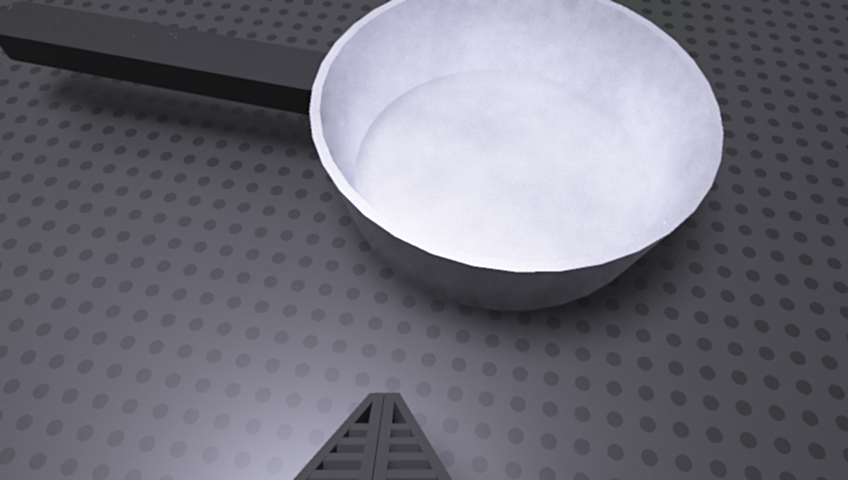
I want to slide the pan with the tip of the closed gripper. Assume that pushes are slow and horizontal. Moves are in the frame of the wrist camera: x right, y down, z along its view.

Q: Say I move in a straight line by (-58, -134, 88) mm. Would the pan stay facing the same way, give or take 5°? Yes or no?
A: No
